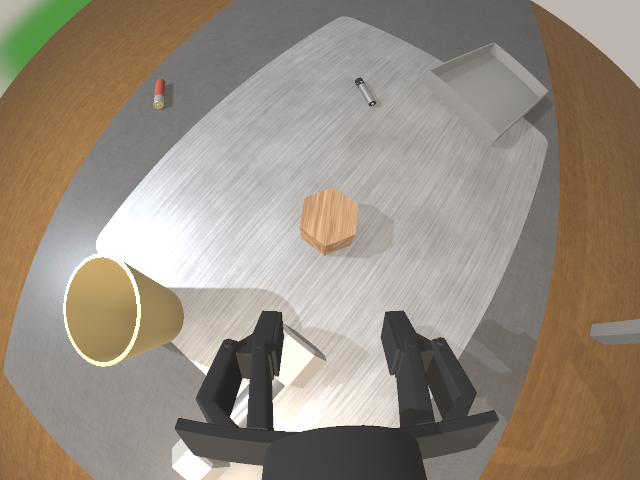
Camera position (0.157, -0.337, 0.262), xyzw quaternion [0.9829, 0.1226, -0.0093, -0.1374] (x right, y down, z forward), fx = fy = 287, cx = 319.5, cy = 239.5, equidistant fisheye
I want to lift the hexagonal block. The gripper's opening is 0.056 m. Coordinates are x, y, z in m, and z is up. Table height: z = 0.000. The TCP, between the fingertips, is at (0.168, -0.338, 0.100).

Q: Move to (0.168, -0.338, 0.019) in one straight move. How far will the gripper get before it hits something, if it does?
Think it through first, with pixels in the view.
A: Path of the gripper's tip: (333, 325) to (327, 323)
Height above the table: 0.100 m to 0.019 m
After 0.052 m, a finger hits the dumbbell at (288, 335).
Answer: About 0.052 m
